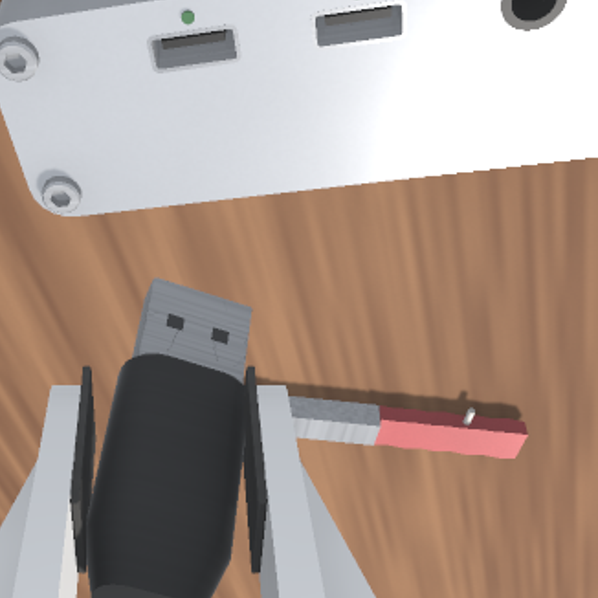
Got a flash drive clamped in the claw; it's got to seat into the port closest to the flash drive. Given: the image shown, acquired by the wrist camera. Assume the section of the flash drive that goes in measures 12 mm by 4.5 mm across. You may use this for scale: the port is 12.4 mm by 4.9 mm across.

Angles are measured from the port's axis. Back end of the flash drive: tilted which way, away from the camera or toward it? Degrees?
Away from the camera, 6°

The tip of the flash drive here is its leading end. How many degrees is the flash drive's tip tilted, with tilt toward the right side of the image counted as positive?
4°

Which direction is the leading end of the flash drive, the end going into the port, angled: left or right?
right

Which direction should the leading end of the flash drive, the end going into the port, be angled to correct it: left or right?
left

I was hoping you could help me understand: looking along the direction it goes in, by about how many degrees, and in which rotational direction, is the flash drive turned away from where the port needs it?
28° clockwise

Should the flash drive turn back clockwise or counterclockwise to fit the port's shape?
counterclockwise

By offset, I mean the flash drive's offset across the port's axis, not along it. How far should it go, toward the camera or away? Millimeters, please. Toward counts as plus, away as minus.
+2.6 mm

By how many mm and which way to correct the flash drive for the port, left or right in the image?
3.2 mm left

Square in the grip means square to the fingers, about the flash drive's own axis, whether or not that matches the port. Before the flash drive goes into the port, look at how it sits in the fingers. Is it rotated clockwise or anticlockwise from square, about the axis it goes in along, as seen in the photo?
It's rotated clockwise from square.
